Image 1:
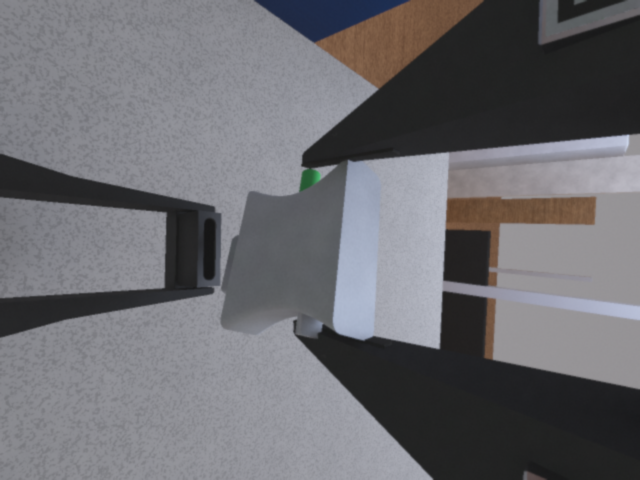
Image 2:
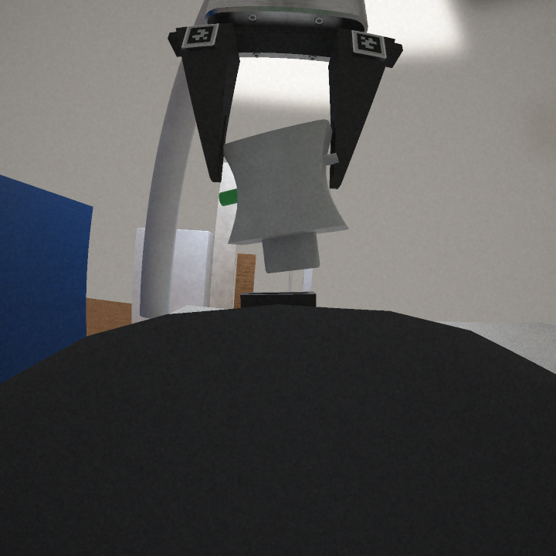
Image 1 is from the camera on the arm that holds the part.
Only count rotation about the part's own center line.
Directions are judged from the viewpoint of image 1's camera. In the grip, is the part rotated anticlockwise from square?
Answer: no
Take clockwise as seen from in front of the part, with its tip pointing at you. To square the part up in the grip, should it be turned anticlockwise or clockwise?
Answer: clockwise
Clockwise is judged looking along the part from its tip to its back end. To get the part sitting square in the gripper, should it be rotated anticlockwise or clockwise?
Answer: clockwise
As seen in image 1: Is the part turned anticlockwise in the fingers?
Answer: no
